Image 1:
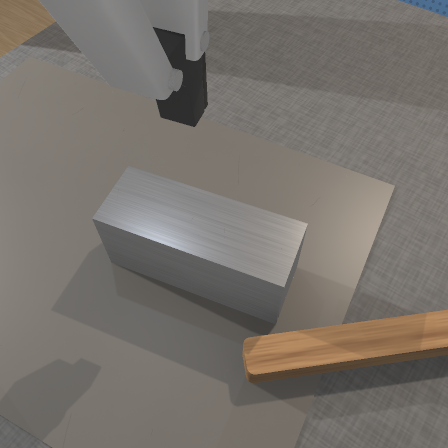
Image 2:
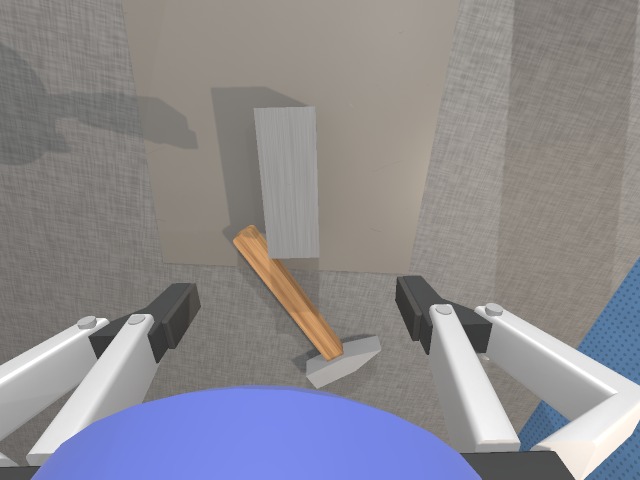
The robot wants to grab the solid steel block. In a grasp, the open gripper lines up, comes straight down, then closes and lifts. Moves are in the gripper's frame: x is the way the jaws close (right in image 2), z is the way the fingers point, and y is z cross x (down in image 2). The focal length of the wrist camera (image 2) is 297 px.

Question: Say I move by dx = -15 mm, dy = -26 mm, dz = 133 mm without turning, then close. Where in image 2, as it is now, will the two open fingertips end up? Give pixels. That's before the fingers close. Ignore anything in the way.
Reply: [235, 171] and [335, 168]

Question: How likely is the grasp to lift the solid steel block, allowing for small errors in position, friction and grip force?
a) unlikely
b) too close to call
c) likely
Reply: b

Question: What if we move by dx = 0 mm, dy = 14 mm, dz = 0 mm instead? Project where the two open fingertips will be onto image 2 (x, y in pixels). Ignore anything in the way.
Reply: [205, 323] and [393, 317]

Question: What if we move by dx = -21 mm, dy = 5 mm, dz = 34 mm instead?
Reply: [184, 267] and [337, 262]
